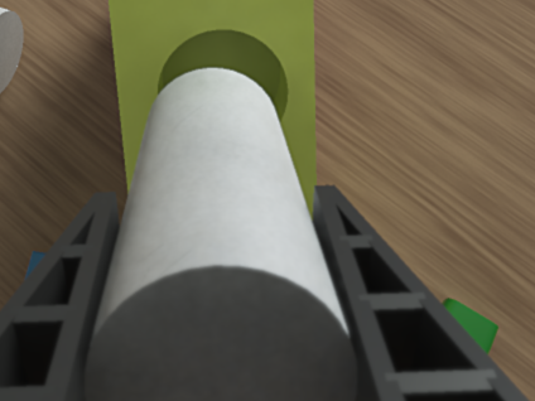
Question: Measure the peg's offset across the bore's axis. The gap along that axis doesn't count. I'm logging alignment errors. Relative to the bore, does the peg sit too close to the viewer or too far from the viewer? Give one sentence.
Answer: It sits too far from the viewer.
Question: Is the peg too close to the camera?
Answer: No.
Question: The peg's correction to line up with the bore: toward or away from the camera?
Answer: Toward
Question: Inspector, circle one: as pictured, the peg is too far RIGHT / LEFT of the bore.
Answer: Left
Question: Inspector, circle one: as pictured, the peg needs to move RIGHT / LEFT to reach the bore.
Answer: Right
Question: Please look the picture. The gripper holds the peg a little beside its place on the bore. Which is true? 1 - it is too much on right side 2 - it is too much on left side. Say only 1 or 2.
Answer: 2
